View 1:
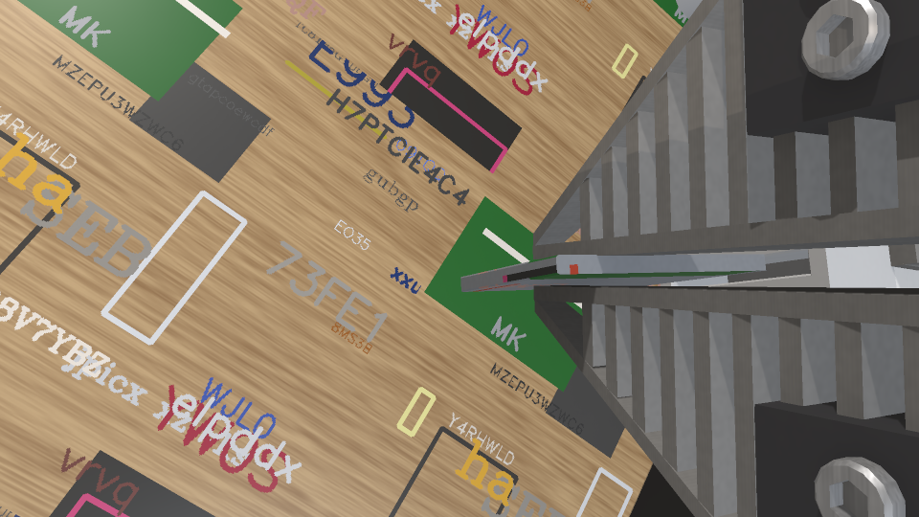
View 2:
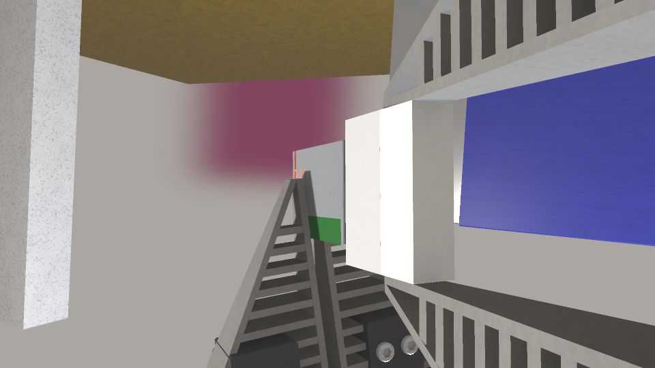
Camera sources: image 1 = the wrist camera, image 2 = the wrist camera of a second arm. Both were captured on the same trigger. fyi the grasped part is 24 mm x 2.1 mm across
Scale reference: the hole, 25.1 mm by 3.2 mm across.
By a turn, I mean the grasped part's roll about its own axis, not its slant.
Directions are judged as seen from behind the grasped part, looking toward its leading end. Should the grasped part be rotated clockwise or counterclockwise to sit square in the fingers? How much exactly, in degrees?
Clockwise, 5.5 degrees
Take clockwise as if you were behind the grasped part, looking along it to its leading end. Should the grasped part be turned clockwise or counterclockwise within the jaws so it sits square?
Clockwise
